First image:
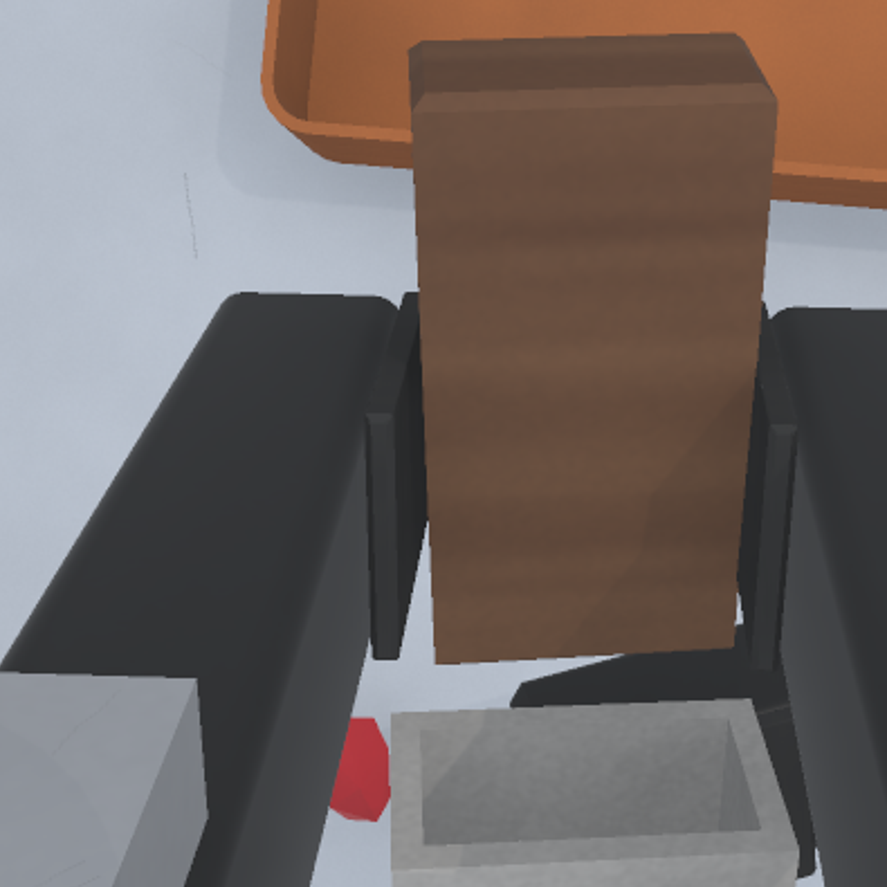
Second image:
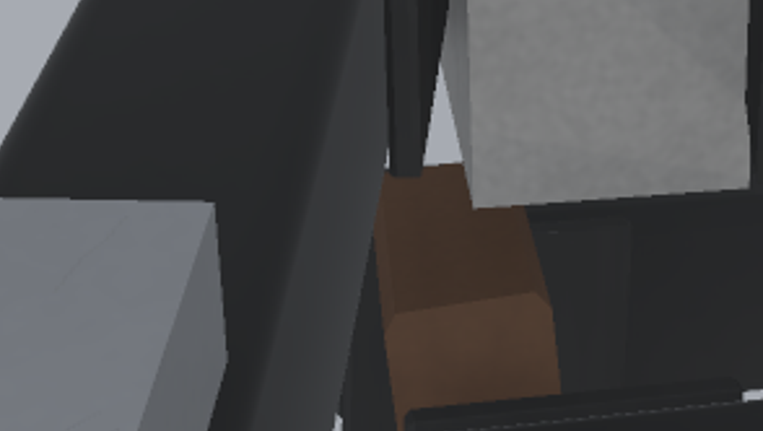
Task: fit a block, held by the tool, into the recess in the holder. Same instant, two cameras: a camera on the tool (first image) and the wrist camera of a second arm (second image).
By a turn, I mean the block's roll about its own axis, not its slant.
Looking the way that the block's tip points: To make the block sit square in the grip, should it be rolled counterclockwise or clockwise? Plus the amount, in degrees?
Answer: clockwise, 7°
